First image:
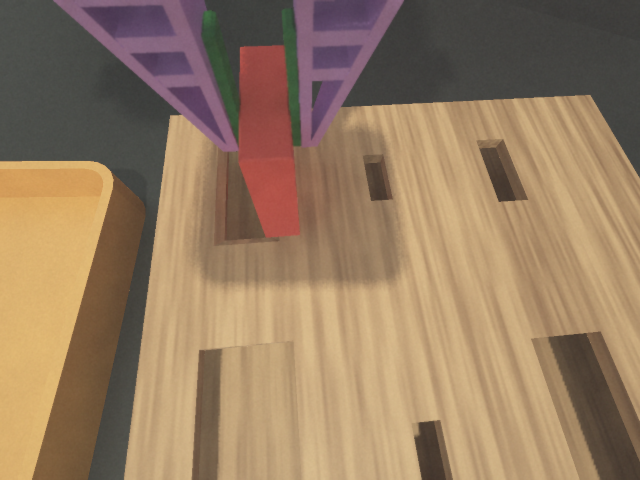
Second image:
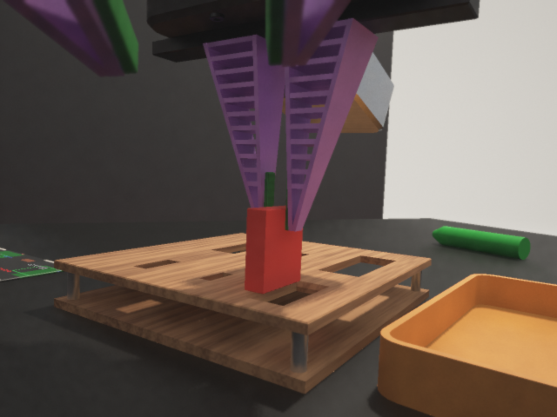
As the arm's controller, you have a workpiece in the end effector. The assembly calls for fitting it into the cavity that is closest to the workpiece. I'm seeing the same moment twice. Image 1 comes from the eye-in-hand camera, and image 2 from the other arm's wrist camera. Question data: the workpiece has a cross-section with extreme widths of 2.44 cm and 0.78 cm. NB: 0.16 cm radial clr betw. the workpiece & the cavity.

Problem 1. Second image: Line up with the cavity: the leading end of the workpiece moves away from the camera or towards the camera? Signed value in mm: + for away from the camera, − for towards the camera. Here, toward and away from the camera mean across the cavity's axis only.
-7
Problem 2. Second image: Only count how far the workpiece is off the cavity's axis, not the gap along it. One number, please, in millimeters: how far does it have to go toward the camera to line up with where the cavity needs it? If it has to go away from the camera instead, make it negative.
+7 mm
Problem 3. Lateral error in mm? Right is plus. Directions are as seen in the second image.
-6 mm
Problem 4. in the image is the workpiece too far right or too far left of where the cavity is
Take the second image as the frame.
too far left
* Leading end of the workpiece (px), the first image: [280, 191]
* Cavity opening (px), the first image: [246, 185]
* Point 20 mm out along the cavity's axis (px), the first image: [225, 126]
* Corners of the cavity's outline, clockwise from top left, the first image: [225, 142], [267, 139], [270, 234], [222, 237]
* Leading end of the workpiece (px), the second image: [273, 285]
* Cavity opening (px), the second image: [289, 291]
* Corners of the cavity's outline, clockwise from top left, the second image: [253, 296], [296, 281], [322, 286], [281, 303]
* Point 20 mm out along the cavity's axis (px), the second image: [292, 234]
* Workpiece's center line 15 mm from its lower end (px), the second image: [275, 244]
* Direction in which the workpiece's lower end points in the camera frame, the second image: [-0.04, 1.00, 0.08]
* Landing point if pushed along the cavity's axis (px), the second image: [273, 285]
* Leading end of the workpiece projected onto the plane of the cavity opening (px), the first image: [280, 191]
